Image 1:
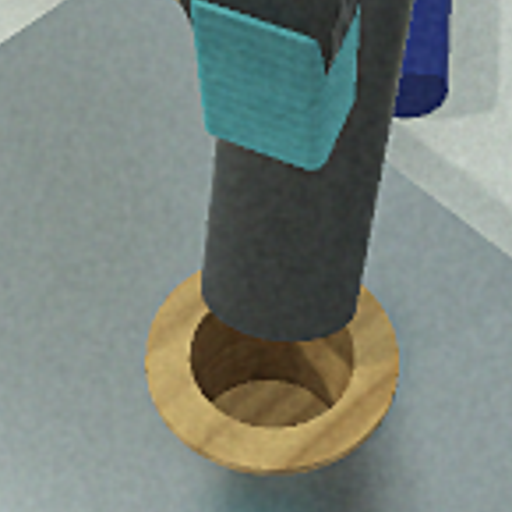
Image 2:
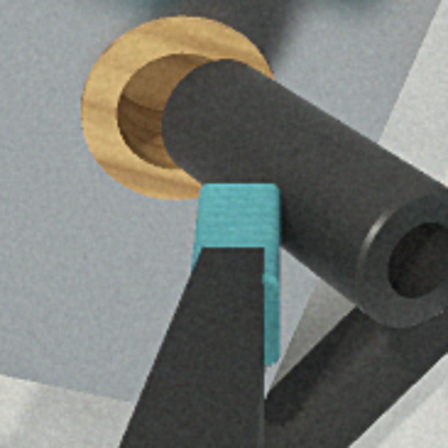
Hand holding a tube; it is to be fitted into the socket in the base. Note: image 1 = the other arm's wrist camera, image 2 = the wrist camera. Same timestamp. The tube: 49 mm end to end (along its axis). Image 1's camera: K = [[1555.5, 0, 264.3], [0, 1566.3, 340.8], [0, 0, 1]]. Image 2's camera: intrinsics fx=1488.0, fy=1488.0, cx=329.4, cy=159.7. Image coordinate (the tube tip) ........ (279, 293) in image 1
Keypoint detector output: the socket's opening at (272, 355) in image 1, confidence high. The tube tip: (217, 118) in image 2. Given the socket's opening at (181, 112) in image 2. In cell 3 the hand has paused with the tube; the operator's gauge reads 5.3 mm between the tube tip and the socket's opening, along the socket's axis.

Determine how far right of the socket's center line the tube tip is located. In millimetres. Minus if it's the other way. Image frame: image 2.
+4.6

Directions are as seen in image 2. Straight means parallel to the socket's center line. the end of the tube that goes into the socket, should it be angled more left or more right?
right

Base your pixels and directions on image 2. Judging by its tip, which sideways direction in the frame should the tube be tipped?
Right
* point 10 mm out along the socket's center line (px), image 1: (274, 304)
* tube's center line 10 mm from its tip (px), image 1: (290, 215)
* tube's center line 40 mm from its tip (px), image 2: (377, 230)
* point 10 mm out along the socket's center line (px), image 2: (189, 144)
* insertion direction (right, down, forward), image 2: [-0.19, -0.45, 0.87]
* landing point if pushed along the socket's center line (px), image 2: (212, 102)
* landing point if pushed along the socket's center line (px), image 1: (277, 320)
